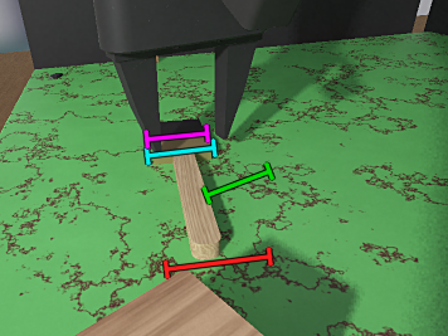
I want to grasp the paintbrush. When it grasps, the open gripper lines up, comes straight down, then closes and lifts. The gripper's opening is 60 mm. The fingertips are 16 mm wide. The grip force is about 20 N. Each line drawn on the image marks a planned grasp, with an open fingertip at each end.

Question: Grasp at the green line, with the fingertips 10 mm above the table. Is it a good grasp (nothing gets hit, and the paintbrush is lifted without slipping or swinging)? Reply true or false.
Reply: false
